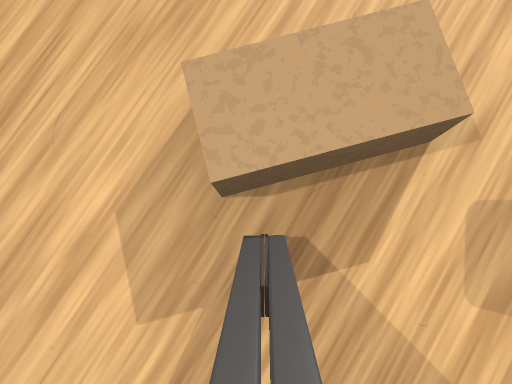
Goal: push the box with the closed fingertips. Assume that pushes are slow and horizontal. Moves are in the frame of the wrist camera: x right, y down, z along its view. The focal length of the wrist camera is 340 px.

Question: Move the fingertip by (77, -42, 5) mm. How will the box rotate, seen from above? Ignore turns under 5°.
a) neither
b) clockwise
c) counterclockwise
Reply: a

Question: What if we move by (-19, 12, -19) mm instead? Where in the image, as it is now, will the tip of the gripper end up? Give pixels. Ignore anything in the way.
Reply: (196, 305)
